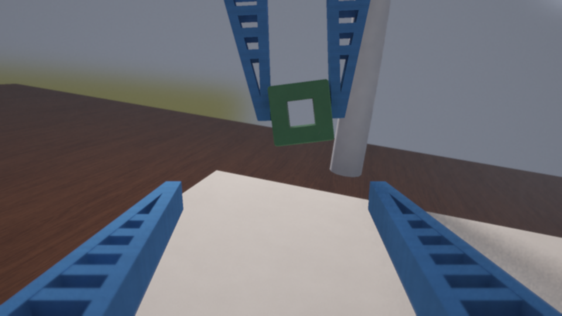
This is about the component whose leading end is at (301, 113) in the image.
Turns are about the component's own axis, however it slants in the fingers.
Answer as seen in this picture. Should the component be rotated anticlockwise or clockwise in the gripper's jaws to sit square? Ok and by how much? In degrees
Clockwise, 5 degrees
